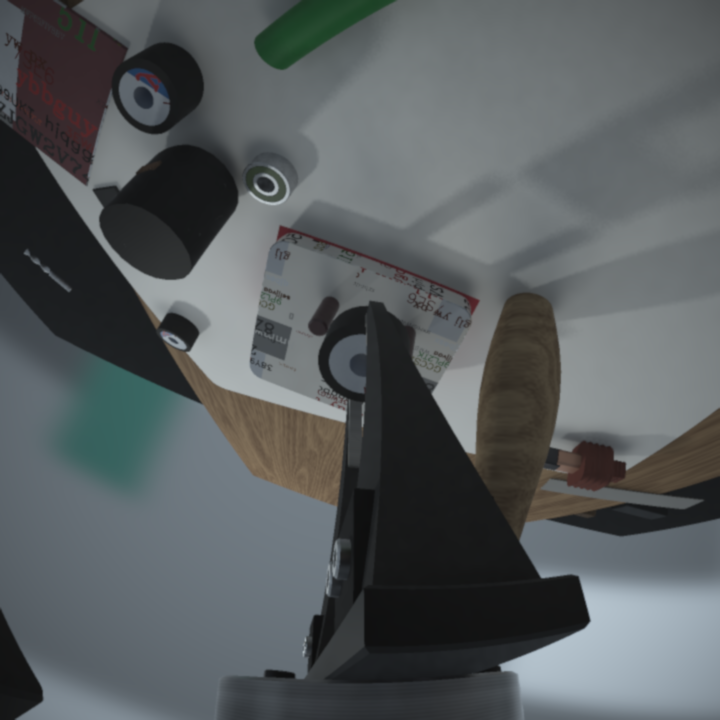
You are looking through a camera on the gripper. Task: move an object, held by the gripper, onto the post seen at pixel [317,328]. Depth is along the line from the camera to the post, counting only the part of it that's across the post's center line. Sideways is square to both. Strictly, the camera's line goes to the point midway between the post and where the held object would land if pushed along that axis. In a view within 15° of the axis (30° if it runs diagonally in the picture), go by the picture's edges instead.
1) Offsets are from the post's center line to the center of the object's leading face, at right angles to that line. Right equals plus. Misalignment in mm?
20 mm
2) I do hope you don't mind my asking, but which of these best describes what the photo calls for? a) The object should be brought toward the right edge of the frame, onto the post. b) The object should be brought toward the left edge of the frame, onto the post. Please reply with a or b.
b
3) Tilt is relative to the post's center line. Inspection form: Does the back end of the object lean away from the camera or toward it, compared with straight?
The back end leans 6° toward the camera.
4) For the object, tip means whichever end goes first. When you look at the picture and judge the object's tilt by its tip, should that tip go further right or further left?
The tip should go further right.
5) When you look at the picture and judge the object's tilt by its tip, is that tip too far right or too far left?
The tip is too far left.
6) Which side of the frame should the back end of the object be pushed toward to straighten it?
Left
